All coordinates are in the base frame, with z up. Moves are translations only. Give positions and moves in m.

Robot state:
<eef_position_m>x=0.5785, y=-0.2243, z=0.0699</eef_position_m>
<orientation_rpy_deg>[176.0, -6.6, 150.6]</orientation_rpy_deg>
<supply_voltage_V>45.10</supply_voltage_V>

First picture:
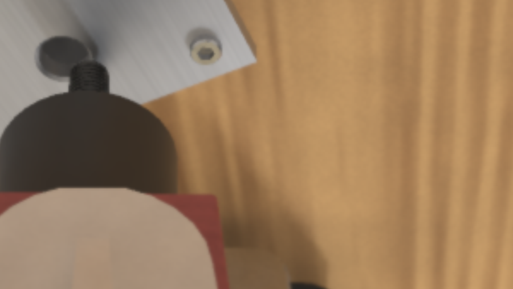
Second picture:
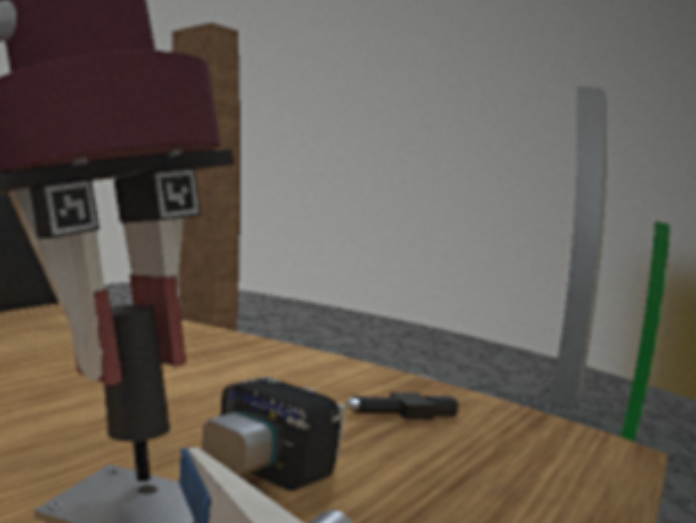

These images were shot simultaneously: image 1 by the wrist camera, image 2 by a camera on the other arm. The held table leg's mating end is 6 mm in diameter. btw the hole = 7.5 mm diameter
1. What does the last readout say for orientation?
[176.0, -6.6, 150.6]
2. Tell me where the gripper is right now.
x=0.5785, y=-0.2243, z=0.0699
